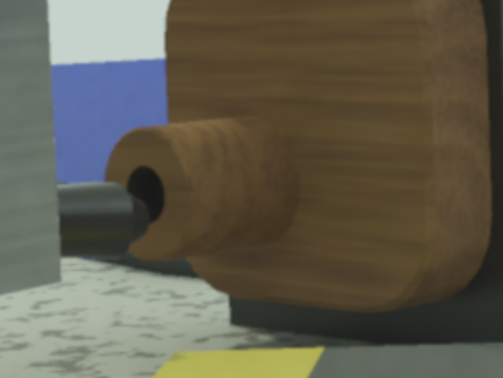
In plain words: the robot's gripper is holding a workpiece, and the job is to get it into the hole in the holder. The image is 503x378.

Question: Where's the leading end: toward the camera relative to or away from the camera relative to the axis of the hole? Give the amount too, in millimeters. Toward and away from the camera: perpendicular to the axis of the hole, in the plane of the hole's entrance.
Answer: Toward, 5.0 mm

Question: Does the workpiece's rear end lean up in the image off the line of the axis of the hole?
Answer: Yes

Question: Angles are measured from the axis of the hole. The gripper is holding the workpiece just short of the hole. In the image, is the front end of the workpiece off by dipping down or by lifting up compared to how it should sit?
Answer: down

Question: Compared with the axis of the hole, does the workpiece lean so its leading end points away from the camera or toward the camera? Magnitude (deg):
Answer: Toward, 2°

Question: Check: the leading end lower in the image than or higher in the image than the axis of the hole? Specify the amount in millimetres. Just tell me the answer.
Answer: Lower, 2.9 mm

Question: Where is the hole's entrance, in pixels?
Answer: [145, 194]

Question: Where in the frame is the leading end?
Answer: [137, 219]

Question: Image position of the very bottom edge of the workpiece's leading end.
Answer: [139, 238]

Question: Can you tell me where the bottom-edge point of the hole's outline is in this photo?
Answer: [149, 223]

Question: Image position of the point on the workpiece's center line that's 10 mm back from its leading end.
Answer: [68, 221]

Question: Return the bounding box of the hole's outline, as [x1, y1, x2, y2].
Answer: [126, 165, 165, 223]

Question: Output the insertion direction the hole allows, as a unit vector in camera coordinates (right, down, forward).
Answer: [0.63, -0.08, 0.77]

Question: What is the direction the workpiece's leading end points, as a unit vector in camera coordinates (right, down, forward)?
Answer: [0.67, 0.00, 0.74]

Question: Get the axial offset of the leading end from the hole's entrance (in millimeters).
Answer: 5.9 mm

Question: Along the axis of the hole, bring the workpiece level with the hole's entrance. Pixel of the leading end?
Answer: [175, 214]

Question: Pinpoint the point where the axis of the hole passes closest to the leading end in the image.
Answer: [108, 199]

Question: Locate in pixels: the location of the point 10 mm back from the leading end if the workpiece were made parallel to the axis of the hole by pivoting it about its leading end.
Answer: [71, 228]
